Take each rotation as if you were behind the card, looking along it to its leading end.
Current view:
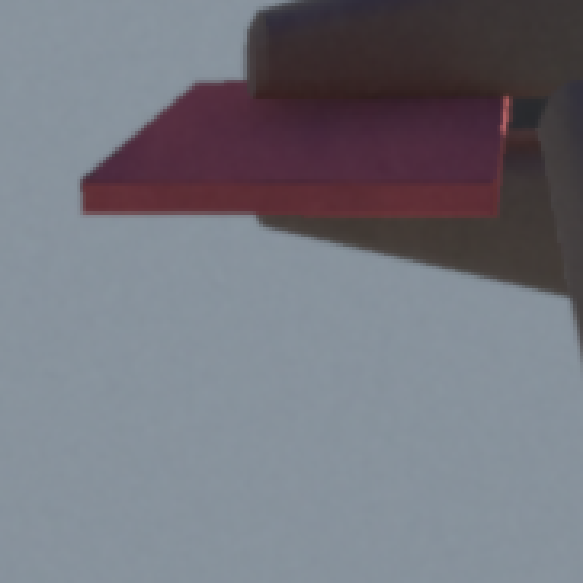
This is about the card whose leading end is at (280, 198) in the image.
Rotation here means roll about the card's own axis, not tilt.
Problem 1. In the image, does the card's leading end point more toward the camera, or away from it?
toward
